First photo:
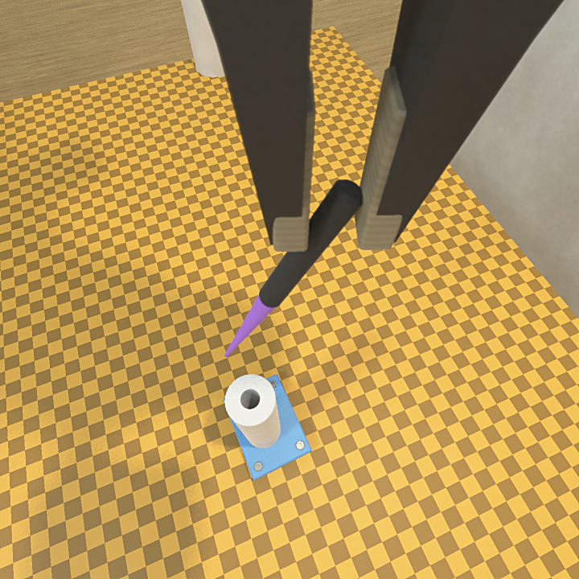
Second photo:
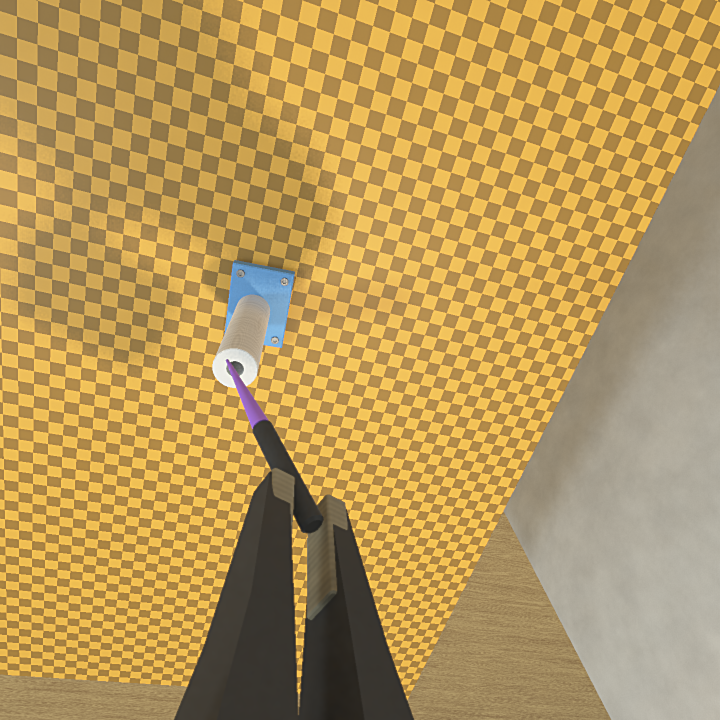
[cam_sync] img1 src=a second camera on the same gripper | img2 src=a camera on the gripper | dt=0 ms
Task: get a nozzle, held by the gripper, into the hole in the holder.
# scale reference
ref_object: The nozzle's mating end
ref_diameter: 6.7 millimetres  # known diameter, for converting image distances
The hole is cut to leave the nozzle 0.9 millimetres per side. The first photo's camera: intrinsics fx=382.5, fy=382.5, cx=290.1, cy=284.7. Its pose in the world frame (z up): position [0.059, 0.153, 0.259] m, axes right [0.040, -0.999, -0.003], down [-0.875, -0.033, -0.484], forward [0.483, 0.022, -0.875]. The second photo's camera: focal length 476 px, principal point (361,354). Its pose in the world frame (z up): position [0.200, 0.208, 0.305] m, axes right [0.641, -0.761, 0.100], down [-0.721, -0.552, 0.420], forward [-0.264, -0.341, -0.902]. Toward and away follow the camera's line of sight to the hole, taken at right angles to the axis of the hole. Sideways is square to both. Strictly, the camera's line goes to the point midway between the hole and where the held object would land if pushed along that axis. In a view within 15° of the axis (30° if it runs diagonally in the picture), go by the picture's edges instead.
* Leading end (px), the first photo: (226,355)
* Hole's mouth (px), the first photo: (250,399)
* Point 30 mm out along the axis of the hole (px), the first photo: (242,380)
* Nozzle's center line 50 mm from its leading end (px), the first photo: (275,290)
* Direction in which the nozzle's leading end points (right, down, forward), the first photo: [-0.42, 0.52, 0.75]
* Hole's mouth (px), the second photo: (235,368)
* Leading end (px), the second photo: (227,360)
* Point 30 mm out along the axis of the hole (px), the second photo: (225,400)
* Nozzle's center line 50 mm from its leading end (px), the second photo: (265,434)
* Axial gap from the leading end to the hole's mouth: 21 mm
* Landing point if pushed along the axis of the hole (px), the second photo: (233,341)
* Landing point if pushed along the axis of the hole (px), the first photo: (233,370)

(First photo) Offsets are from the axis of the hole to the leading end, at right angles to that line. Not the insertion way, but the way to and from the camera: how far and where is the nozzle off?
15 mm too far from the camera

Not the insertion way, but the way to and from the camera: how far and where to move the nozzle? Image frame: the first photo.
15 mm closer to the camera

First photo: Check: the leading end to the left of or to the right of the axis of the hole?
Left

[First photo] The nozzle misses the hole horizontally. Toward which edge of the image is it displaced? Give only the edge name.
left

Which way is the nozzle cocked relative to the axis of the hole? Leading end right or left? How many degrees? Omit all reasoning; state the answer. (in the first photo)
Left, 25°

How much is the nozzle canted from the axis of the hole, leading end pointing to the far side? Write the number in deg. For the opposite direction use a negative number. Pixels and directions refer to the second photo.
-1
